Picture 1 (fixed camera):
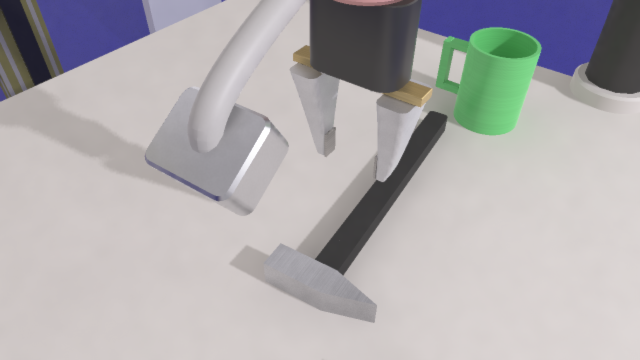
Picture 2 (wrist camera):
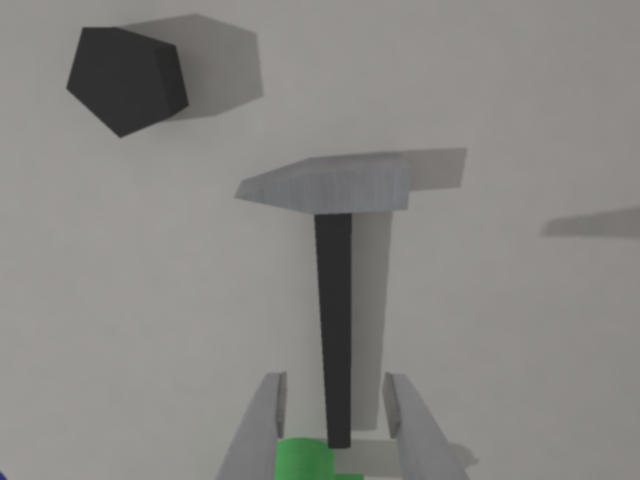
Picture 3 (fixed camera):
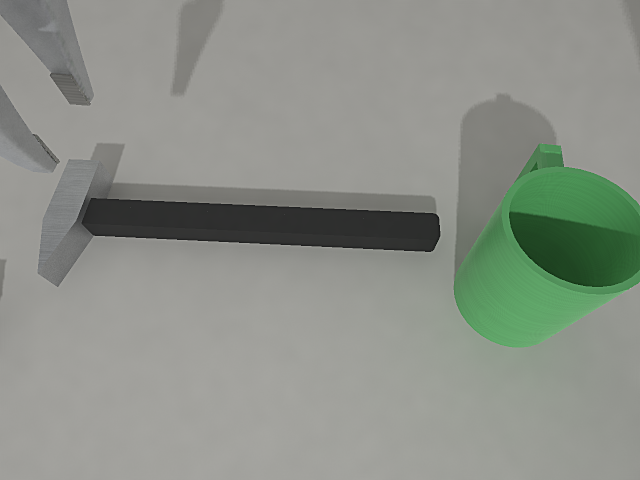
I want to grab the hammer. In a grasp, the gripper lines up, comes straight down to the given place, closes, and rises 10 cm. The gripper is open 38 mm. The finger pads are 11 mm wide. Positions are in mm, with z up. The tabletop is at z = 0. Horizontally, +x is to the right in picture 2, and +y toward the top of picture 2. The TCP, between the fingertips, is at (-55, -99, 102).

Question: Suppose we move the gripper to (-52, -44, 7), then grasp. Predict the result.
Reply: A finger hits the hammer on the way in.
